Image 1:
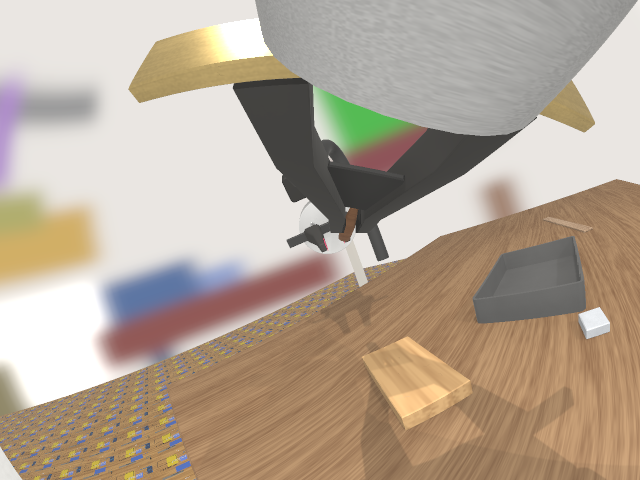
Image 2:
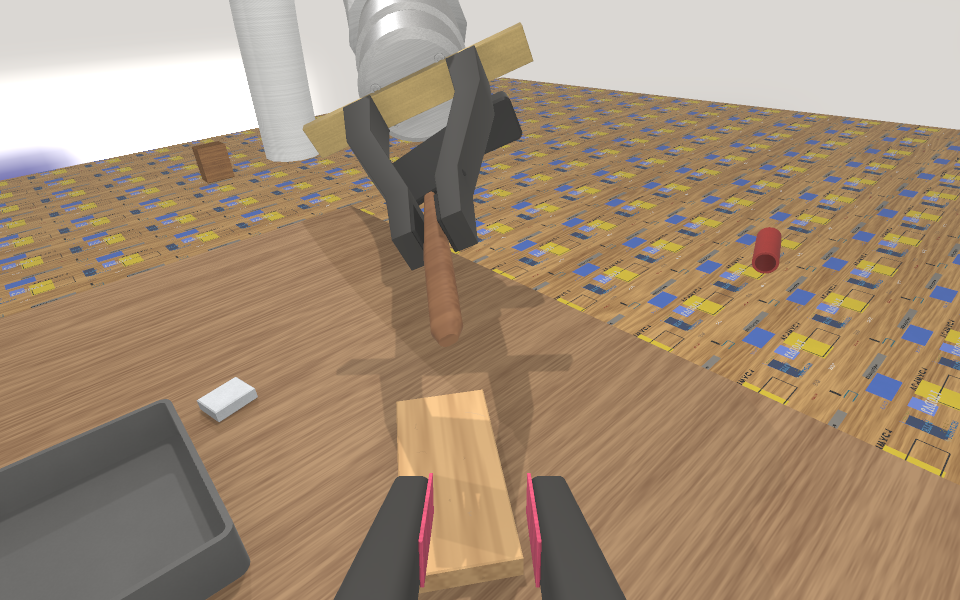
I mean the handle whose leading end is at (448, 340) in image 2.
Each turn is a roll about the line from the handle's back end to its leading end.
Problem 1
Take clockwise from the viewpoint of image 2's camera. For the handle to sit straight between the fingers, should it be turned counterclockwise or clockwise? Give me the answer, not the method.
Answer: Clockwise
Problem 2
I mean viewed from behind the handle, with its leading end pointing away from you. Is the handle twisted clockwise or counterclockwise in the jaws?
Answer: Clockwise
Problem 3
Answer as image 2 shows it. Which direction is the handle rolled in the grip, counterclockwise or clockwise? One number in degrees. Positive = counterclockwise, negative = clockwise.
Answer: 10
